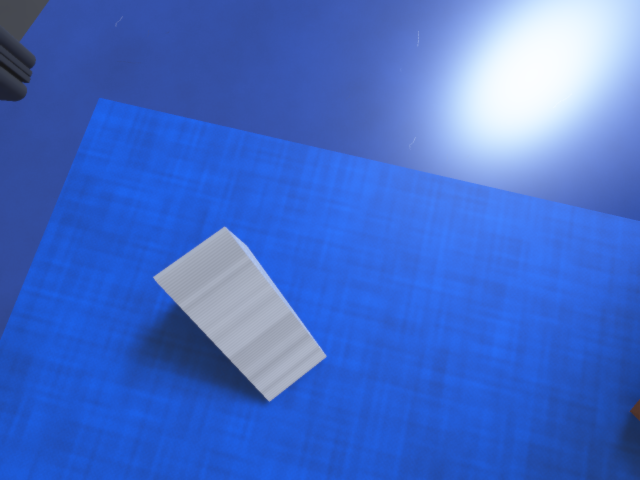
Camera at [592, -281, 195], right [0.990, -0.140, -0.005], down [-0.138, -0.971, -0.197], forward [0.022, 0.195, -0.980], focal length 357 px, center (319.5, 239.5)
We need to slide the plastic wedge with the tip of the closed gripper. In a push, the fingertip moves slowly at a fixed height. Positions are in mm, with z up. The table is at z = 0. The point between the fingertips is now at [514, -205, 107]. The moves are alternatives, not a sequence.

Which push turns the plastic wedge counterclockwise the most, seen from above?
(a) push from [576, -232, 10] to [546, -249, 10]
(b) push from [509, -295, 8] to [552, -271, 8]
(a)
